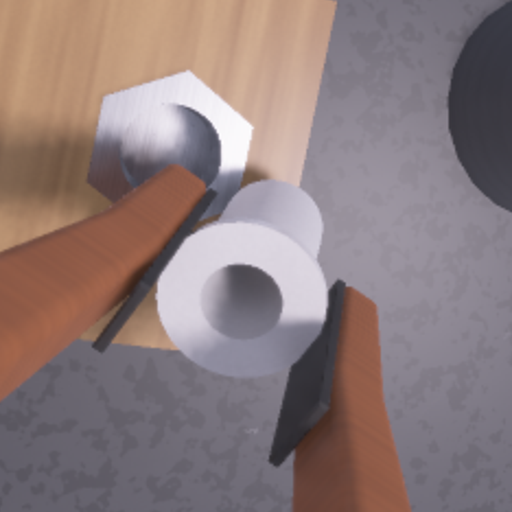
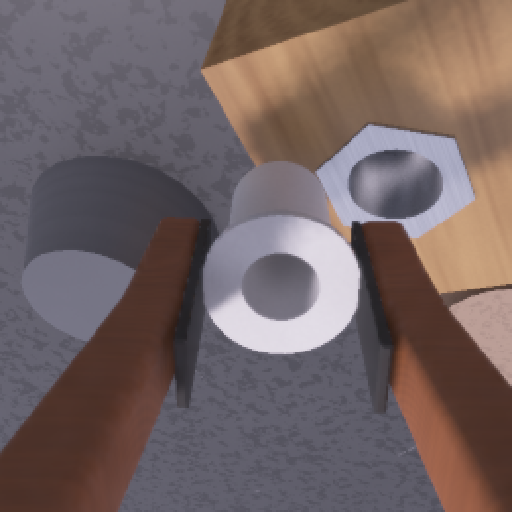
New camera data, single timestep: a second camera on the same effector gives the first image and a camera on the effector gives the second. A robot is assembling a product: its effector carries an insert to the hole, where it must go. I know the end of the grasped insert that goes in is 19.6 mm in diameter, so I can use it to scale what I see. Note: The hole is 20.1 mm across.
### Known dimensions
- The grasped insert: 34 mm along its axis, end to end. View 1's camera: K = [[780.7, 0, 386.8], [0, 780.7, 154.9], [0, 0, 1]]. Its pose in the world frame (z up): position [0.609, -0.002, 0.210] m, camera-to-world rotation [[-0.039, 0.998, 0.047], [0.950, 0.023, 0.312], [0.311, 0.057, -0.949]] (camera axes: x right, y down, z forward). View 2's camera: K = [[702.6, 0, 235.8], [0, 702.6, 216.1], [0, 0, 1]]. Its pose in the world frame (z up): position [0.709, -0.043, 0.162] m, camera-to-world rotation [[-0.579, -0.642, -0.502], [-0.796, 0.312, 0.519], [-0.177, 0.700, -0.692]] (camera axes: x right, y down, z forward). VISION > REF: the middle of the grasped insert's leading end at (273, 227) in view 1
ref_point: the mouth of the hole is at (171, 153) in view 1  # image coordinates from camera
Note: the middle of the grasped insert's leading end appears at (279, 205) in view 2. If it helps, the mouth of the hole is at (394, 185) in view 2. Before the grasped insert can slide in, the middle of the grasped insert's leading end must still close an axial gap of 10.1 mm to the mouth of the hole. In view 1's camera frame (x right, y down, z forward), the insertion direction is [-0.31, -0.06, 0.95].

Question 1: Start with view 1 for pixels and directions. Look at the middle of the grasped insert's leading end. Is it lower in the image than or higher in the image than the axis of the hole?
lower
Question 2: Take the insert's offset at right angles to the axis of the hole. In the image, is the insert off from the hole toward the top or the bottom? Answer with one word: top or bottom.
bottom
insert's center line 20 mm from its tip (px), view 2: (280, 249)
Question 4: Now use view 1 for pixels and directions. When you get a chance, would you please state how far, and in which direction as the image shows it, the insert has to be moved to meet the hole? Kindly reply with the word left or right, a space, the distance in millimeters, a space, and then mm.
left 19 mm
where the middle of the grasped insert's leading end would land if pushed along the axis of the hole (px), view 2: (285, 173)
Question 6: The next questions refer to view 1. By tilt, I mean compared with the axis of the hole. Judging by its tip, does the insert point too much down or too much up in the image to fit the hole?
up
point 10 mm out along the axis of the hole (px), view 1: (174, 156)
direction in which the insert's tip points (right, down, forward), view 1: [0.01, -0.26, 0.97]
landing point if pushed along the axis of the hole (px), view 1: (264, 220)
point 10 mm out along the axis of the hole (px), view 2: (393, 218)
